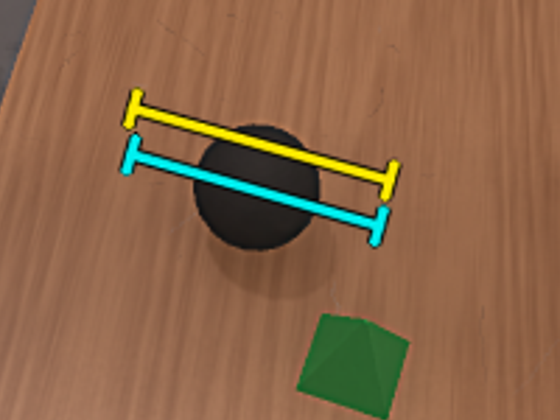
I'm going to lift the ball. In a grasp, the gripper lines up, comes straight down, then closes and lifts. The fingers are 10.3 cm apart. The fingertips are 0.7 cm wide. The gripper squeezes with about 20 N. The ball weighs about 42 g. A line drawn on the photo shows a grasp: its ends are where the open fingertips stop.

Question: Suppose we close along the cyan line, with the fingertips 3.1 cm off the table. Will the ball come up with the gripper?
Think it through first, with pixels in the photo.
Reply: Open fingertips: (131, 154) and (379, 226)
Way in: clear.
The fingers overlap it by 2.0 cm from their tips.
Width at the pads: 4.8 cm
Once gripped, the pads press on it about 10° from head-on.
Weight: about 42 g
Center of mass: (256, 187), 0.5 cm horizontally from the middle of where it's gripped
The pads can hold that.
Answer: Yes
